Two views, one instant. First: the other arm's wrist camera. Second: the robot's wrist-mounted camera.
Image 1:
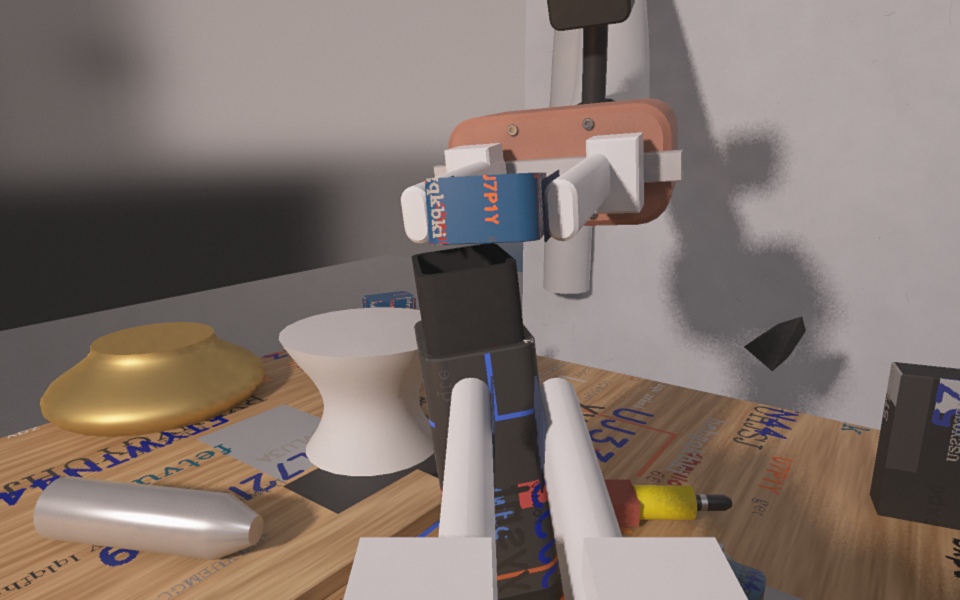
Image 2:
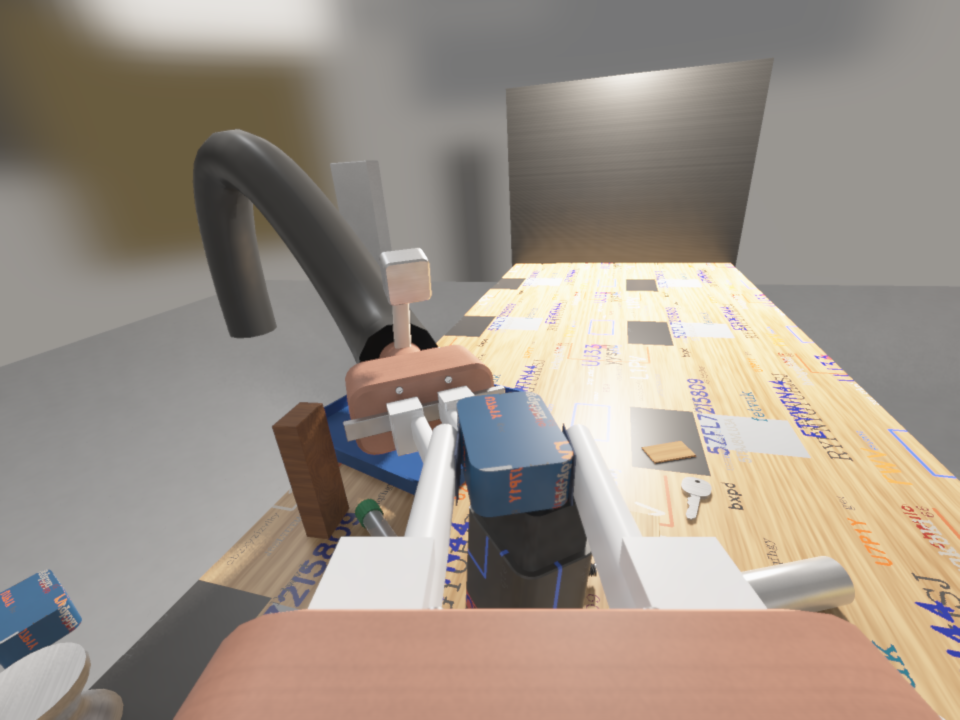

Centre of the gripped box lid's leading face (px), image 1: [492, 236]
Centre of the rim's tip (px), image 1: [459, 258]
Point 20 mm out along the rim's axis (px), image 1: [451, 196]
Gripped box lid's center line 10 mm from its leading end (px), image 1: [491, 204]
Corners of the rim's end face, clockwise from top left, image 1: [410, 254], [494, 242], [519, 262], [416, 278]
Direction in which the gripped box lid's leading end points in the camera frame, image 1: [0.05, 0.98, 0.19]
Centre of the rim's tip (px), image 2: [533, 474]
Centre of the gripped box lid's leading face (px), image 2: [508, 468]
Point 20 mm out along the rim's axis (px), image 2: [538, 429]
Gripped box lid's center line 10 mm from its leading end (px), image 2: [509, 446]
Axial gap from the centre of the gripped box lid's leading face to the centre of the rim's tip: 5.7 mm
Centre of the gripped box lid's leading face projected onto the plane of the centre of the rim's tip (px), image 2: [507, 480]
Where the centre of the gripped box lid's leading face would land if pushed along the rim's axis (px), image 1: [494, 253]
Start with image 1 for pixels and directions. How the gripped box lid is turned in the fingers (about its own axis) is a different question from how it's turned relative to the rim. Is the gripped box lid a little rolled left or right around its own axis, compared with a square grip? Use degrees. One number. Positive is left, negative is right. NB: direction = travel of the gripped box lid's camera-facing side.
-11
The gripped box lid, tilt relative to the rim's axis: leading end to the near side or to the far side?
Near side
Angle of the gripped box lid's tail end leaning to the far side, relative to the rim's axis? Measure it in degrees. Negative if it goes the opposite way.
4
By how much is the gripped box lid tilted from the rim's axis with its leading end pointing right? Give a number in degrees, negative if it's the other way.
-4
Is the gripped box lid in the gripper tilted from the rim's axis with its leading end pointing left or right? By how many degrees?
4 degrees left
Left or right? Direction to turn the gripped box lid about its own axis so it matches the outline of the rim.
Right
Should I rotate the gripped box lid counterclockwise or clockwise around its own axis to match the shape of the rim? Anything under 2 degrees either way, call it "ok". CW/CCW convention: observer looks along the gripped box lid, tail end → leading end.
Counterclockwise
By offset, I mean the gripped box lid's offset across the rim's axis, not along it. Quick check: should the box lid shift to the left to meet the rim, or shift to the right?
It should shift to the left.
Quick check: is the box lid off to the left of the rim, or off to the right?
It's off to the right.
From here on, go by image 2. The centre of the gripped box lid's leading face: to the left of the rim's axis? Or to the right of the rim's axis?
Left
